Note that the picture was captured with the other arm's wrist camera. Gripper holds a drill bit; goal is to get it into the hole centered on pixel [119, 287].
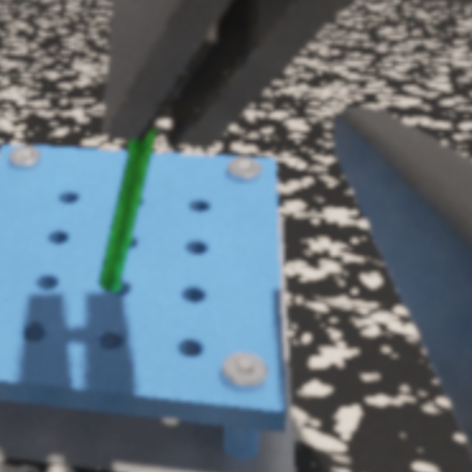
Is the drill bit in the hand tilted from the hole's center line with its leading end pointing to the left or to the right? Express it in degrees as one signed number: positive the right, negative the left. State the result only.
-12
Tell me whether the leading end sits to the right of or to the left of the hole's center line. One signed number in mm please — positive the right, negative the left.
-1.5
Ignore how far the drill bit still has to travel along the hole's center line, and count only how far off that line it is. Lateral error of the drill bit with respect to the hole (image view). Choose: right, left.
Left
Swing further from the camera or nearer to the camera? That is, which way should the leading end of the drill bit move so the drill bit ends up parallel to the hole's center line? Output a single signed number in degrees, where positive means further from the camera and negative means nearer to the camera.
0
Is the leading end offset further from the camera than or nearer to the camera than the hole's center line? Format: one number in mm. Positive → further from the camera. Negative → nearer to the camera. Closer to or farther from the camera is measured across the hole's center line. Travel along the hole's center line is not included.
-11.1
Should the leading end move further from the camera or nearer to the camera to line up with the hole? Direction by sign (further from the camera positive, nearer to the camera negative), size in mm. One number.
11.1
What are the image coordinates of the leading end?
(108, 285)
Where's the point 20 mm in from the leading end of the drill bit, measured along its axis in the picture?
(135, 172)
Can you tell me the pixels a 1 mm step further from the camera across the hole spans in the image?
4.3
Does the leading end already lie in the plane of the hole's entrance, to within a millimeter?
No
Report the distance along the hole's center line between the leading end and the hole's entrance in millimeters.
9.9 mm
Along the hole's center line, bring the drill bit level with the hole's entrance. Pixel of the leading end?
(110, 337)
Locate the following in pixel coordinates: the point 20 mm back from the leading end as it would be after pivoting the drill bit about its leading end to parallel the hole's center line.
(104, 170)
